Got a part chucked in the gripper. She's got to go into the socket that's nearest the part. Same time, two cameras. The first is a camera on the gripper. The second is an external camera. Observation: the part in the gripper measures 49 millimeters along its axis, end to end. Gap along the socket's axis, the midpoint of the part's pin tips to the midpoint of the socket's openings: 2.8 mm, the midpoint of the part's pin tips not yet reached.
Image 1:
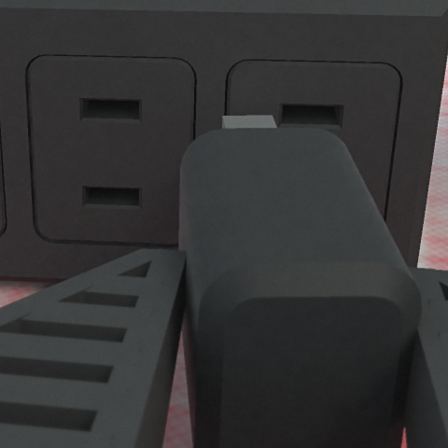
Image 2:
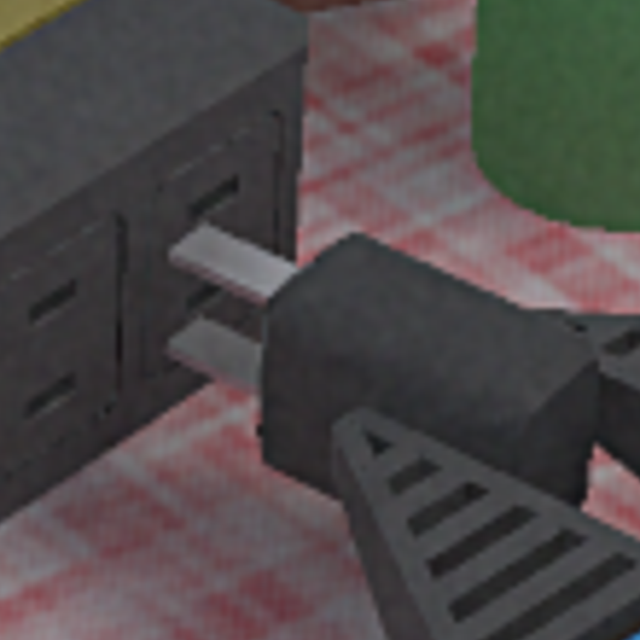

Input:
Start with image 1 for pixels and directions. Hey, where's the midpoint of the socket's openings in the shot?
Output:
(307, 161)
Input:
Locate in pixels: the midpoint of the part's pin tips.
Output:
(244, 165)
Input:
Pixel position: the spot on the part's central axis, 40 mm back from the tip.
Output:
(291, 342)
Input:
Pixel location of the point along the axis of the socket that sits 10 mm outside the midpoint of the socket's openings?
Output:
(313, 194)
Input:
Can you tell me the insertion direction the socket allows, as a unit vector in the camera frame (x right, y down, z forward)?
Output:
[0.08, -0.45, 0.89]
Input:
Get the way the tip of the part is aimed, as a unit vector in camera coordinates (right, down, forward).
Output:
[-0.01, -0.45, 0.89]
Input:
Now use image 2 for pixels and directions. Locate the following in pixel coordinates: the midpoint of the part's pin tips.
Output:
(181, 287)
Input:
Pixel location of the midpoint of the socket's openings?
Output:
(212, 246)
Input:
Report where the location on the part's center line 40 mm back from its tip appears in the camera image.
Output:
(486, 431)
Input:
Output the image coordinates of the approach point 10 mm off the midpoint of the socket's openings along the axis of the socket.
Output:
(281, 285)
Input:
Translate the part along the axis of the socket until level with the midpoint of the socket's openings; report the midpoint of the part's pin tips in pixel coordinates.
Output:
(162, 277)
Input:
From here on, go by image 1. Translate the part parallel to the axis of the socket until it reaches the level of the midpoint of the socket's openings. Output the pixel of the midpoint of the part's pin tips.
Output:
(244, 156)
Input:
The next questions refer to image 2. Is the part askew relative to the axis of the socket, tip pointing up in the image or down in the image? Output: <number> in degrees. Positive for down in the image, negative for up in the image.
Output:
4
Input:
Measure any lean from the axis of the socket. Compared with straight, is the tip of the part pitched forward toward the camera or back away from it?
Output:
The tip is pitched forward toward the camera.
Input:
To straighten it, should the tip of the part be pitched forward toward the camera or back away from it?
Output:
The tip should be pitched back away from the camera.
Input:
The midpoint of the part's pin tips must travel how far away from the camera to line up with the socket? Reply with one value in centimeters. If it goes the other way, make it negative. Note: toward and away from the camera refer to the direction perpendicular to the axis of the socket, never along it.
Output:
0.61
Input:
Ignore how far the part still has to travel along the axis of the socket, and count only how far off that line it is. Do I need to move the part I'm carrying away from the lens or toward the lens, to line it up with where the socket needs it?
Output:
I need to move it away from the lens.
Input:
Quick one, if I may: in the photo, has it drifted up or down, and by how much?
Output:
Down, 5.6 mm
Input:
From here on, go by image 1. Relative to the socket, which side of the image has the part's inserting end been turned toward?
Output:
Left
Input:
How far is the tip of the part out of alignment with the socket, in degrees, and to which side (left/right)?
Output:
5 degrees, left
